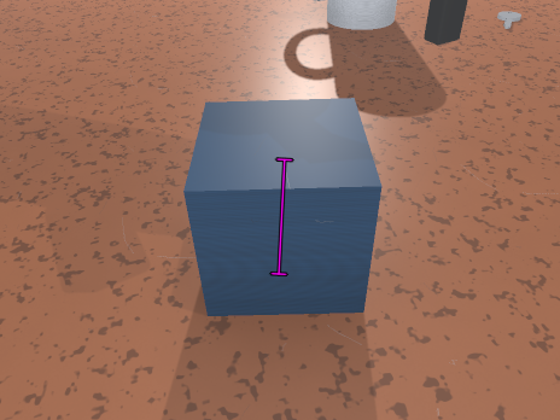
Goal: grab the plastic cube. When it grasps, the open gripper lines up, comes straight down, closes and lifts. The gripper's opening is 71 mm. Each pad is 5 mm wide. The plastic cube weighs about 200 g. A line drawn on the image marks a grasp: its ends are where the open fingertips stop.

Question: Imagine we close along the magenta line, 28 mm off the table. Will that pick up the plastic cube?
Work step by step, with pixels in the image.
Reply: Open fingertips: (278, 273) and (284, 159)
Way in: clear.
The fingers overlap it by 32 mm from their tips.
Width at the pads: 60 mm
Once gripped, the pads press on it head-on.
Weight: about 200 g
Center of mass: (282, 204), 1 mm horizontally from the middle of where it's gripped
The pads can hold that.
Answer: Yes
